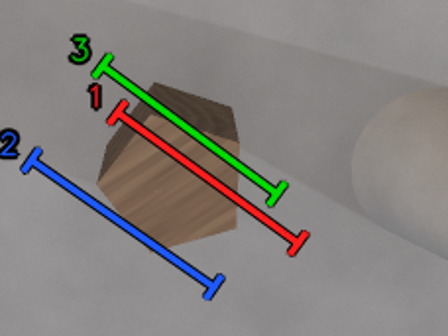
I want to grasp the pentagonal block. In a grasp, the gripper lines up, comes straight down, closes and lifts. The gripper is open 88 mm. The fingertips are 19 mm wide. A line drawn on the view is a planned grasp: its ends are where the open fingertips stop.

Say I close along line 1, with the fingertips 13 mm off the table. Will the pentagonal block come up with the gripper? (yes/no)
yes
